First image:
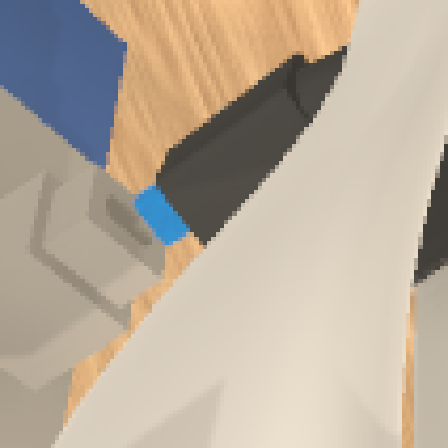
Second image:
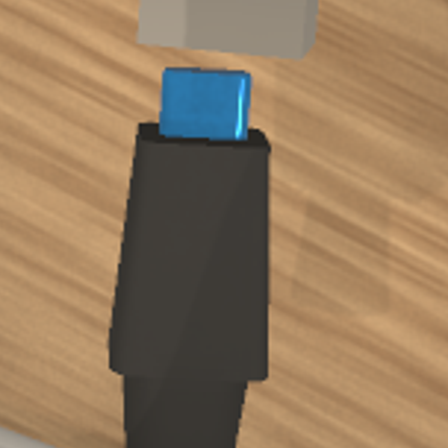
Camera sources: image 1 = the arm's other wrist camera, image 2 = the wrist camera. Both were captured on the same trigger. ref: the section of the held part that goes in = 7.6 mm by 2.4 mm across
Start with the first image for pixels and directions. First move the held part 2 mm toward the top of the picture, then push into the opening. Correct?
No. Twist the held part 15 degrees counterclockwise, as seen from its rear end. Then make that move, and push it straight in.
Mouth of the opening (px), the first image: (129, 221)
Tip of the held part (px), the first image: (152, 221)
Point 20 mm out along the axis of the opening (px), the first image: (260, 135)
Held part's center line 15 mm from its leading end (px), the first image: (250, 158)
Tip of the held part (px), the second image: (207, 70)
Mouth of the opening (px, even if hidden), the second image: (227, 43)
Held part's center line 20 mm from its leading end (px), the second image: (191, 293)
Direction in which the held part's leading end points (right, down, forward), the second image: [0.06, -0.98, -0.20]
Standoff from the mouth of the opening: 2 mm
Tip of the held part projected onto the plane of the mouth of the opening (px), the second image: (209, 43)
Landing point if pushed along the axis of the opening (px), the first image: (136, 231)
